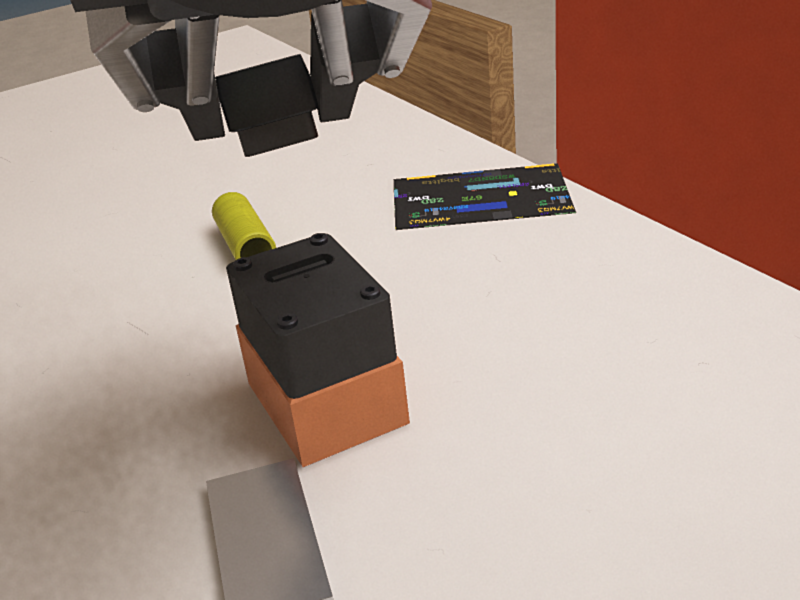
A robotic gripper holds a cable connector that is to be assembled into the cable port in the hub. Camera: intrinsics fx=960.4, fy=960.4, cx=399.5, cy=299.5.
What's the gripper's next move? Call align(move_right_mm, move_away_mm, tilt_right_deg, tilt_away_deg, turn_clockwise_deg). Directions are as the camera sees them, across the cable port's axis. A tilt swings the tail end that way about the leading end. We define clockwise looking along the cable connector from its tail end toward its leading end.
align(-1.3, -0.2, 6, -17, -15)
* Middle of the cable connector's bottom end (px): (281, 146)
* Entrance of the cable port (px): (299, 267)
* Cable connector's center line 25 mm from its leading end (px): (259, 68)
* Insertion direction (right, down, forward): [0.09, 0.83, 0.54]
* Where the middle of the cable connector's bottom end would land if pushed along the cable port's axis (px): (302, 266)
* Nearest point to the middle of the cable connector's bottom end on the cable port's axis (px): (277, 147)
